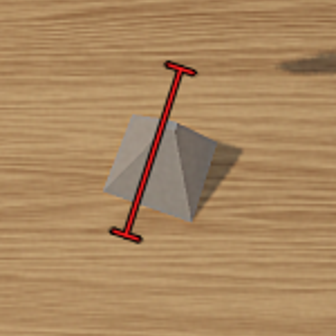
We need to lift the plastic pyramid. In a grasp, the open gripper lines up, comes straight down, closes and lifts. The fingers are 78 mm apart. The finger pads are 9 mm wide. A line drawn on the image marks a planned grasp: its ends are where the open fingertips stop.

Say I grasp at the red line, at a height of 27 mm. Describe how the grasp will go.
It's held firmly, and lifts cleanly.
